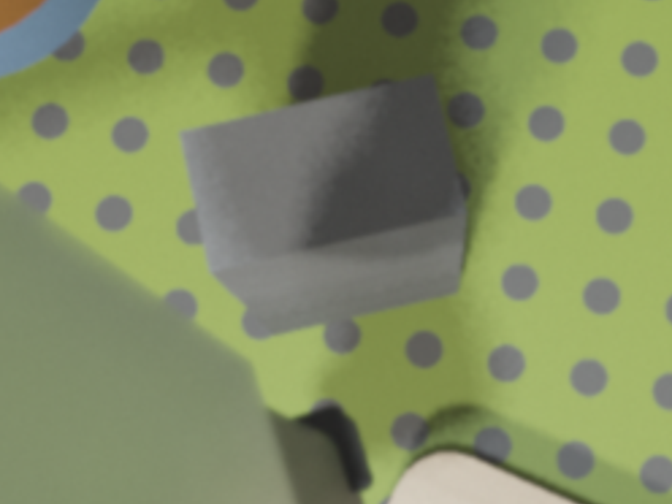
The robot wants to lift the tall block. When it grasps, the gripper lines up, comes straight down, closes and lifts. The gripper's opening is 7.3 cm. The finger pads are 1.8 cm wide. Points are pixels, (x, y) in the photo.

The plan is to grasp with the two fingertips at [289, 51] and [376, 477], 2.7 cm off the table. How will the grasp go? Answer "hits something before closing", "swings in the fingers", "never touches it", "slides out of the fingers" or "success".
success
